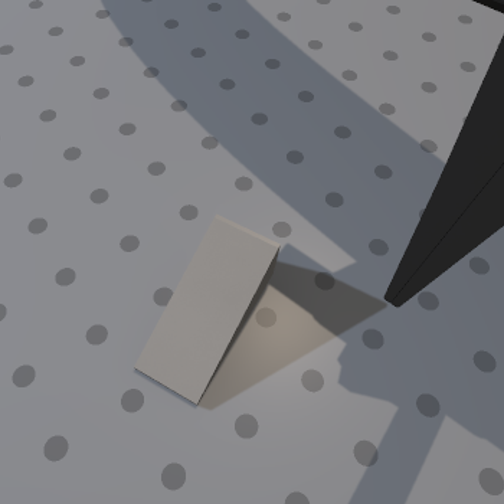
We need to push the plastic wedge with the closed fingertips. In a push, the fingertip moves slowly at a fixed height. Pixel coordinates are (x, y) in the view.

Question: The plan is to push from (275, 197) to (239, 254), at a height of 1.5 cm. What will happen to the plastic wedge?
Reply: It slides along with almost no turn.
